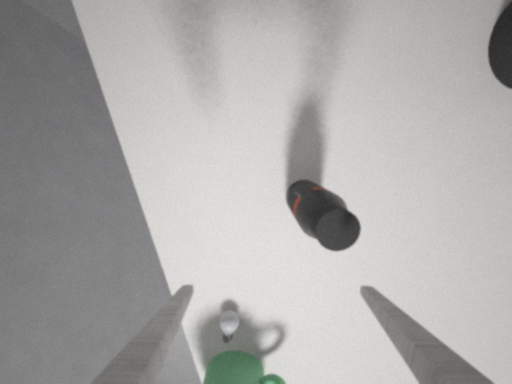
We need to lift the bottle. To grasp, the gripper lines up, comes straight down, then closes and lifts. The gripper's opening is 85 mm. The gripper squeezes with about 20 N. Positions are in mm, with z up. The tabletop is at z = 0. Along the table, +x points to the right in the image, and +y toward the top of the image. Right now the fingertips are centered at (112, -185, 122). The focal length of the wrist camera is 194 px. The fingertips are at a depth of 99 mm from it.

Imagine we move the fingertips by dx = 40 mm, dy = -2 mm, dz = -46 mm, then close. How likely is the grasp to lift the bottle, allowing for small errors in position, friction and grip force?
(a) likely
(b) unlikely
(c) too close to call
b
